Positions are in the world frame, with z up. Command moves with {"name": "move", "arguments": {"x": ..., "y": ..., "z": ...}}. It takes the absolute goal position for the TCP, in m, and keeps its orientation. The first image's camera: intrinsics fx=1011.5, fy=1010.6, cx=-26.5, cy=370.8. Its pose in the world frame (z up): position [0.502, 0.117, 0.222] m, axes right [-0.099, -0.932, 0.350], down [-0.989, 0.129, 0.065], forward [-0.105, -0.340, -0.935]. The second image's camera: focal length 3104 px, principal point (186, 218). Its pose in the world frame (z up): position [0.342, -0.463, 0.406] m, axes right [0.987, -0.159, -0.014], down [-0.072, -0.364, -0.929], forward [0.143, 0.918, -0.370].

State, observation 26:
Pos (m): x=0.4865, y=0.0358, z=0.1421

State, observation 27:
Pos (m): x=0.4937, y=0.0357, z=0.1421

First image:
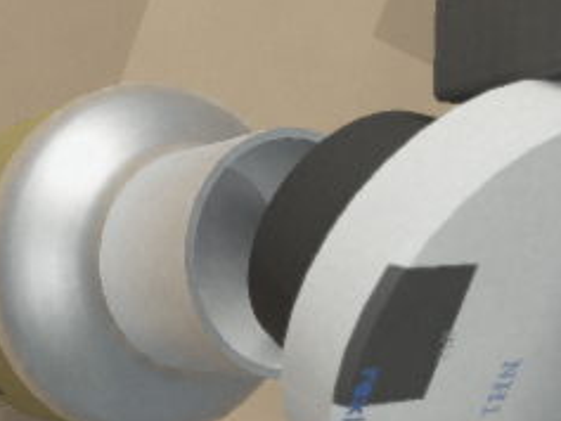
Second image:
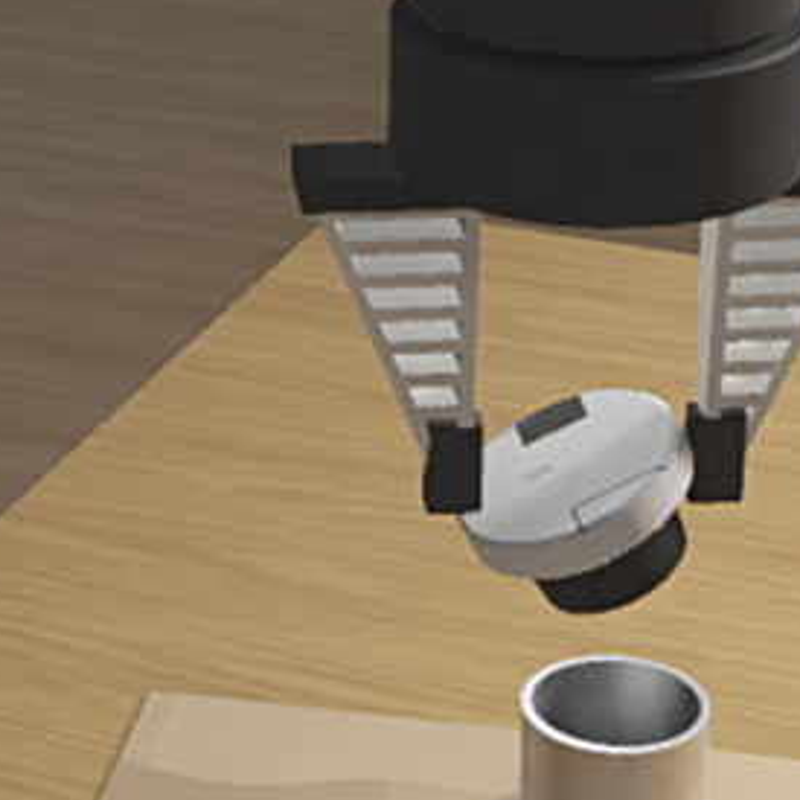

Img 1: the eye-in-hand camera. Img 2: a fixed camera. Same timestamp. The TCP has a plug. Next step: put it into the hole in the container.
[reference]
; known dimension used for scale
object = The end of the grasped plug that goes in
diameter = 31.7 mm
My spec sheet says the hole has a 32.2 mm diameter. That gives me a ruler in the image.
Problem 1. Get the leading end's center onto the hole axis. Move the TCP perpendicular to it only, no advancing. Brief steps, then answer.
Now at x=0.4937, y=0.0357, z=0.1421
Move by x=-0.0018, y=-0.0102, z=0.0000
x: 0.4937 - 0.0018 = 0.4919
y: 0.0357 - 0.0102 = 0.0255
z: 0.1421 + 0.0000 = 0.1421
So: {"name": "move", "arguments": {"x": 0.4919, "y": 0.0255, "z": 0.1421}}
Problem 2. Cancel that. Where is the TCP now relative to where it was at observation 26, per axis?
x=0.0072, y=-0.0001, z=0.0000
